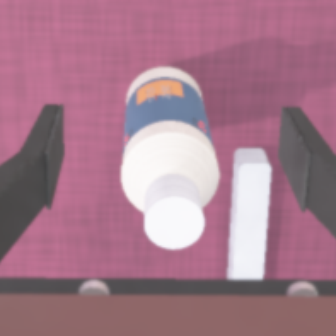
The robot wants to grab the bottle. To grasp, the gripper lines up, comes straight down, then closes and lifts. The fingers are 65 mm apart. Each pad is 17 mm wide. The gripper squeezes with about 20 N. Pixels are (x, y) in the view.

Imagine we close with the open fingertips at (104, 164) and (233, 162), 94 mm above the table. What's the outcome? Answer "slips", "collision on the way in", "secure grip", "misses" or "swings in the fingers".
slips
